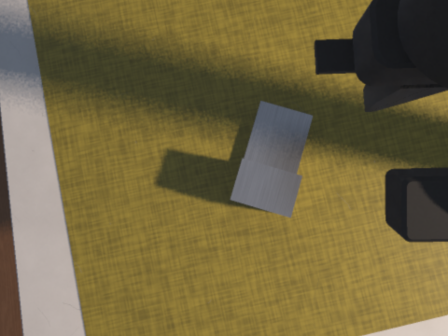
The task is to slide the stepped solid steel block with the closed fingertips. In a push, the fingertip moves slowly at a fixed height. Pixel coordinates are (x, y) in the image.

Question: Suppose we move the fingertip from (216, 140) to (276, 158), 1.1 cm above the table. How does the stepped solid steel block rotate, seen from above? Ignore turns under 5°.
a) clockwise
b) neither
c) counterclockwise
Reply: a
